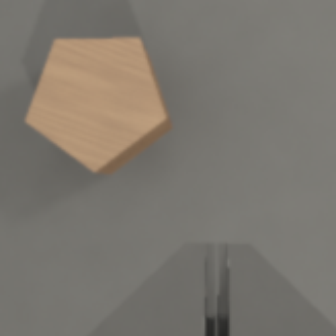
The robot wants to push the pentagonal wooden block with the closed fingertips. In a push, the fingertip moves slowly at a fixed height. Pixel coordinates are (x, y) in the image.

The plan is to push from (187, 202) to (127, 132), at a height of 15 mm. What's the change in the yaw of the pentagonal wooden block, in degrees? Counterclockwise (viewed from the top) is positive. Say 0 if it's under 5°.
0
